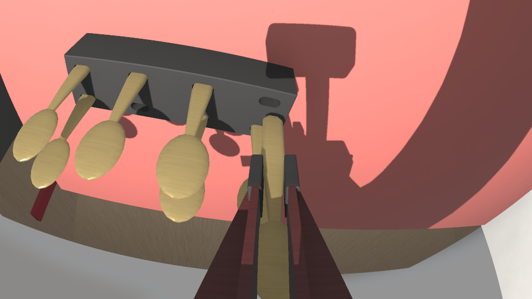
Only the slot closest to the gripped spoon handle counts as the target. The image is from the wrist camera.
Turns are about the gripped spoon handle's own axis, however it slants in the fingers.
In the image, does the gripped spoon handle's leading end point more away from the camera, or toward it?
away

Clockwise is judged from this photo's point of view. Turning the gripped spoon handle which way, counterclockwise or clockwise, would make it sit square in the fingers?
counterclockwise

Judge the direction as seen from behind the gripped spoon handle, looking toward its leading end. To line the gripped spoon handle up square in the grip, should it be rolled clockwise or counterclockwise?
counterclockwise

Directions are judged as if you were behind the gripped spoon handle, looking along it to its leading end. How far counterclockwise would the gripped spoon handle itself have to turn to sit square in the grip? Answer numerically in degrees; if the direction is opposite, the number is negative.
+14

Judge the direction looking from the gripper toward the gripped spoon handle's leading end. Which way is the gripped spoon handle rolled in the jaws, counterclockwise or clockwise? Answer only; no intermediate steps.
clockwise
